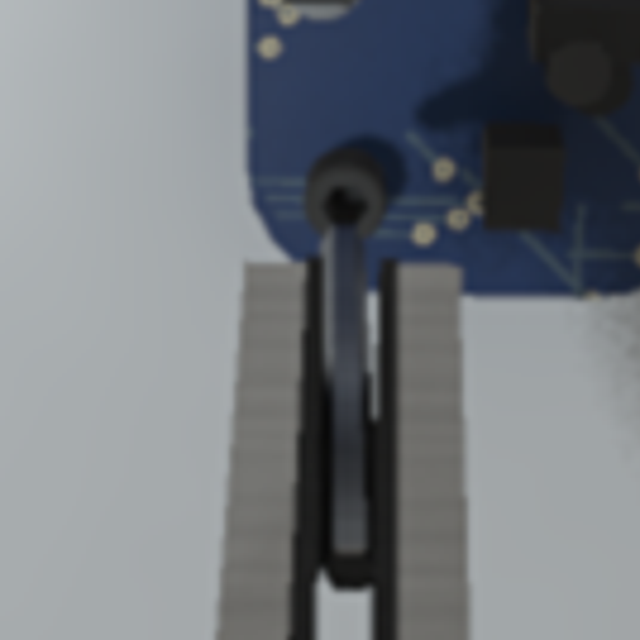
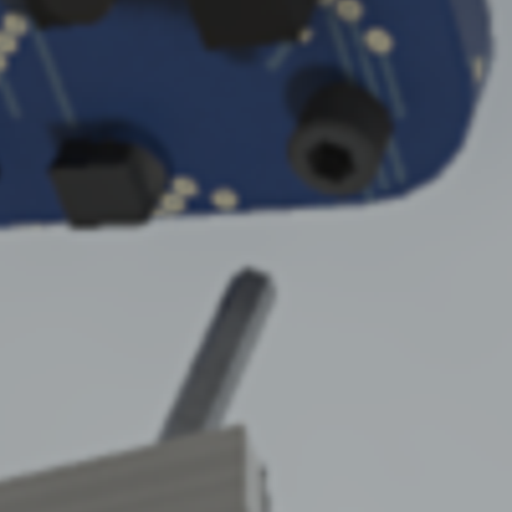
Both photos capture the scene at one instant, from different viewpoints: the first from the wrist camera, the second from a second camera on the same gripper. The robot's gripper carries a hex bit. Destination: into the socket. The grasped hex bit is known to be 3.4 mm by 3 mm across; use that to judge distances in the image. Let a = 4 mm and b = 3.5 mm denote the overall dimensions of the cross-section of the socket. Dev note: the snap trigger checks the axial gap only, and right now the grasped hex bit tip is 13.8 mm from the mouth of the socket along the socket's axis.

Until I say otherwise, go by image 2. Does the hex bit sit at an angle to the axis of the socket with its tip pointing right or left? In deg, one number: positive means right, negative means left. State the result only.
0
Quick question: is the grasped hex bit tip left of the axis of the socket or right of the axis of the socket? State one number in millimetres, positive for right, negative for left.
-1.6
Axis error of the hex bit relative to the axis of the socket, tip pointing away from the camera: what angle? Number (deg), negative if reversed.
1
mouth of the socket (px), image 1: [345, 206]
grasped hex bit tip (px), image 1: [342, 243]
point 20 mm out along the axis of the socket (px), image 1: [342, 298]
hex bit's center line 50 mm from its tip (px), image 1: [349, 560]
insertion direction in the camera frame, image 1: [0.02, -0.37, 0.93]
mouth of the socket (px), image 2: [331, 161]
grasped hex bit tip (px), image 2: [254, 284]
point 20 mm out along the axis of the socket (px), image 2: [256, 341]
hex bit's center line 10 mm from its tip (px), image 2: [213, 377]
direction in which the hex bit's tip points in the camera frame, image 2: [0.31, -0.66, 0.68]
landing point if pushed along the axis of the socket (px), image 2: [306, 164]
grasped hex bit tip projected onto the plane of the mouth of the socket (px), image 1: [344, 183]
